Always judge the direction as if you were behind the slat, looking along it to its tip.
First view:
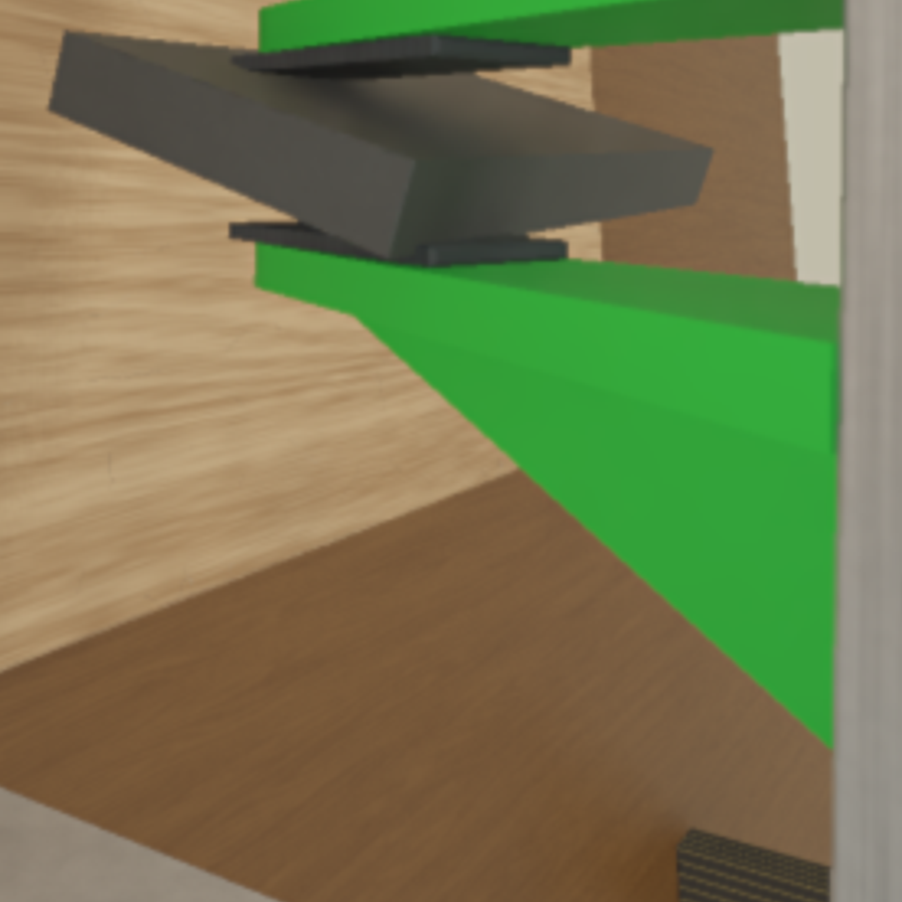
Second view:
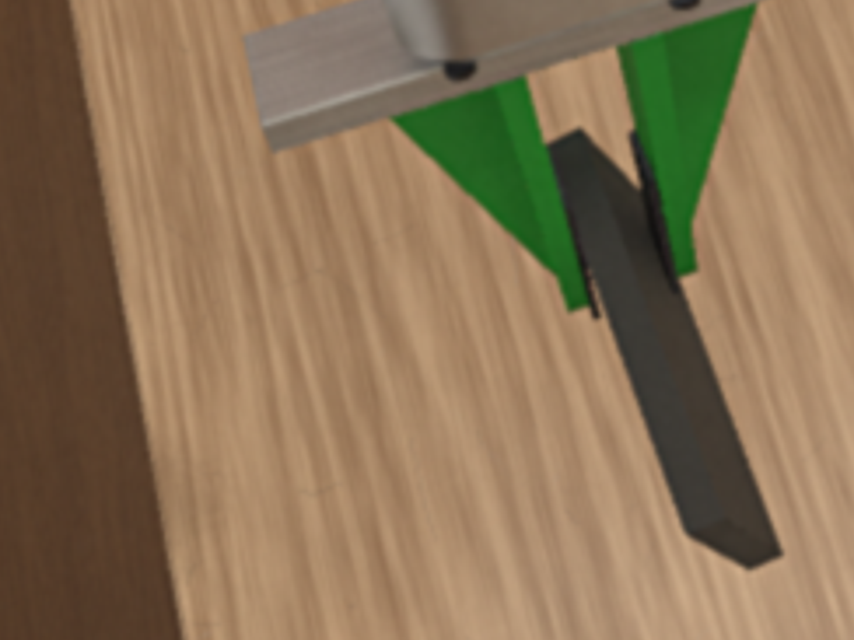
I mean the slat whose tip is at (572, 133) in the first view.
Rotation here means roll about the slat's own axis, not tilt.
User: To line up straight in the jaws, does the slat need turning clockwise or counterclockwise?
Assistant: Counterclockwise
